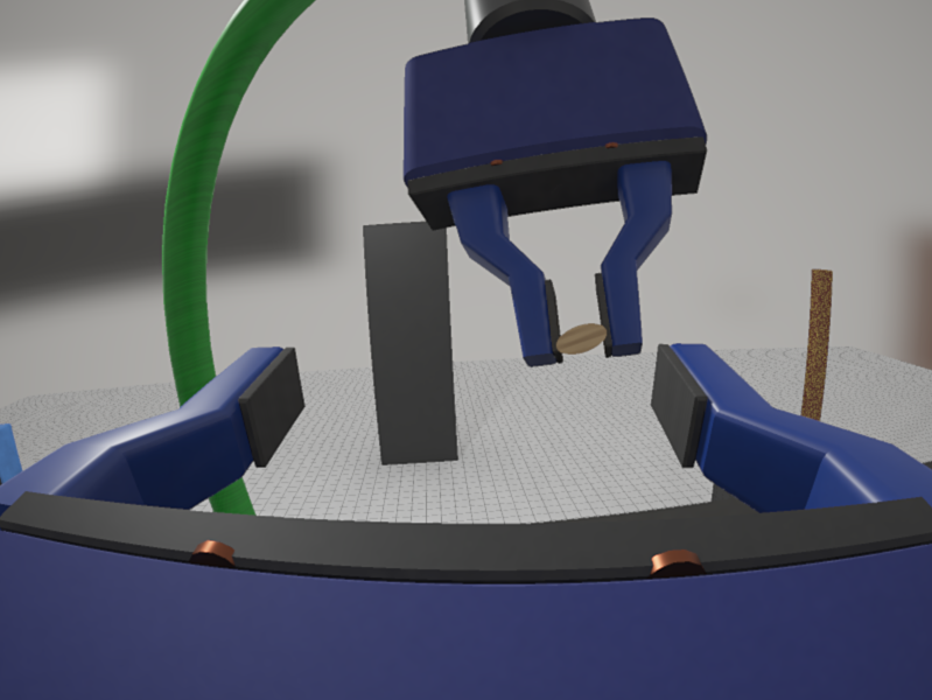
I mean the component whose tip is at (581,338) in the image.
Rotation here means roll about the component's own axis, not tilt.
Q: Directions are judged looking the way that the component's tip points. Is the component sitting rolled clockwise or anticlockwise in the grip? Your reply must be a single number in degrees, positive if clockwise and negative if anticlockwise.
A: +13

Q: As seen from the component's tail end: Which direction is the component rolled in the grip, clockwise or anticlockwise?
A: Clockwise

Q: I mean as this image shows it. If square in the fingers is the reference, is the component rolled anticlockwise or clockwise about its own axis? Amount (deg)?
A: Anticlockwise, 13°
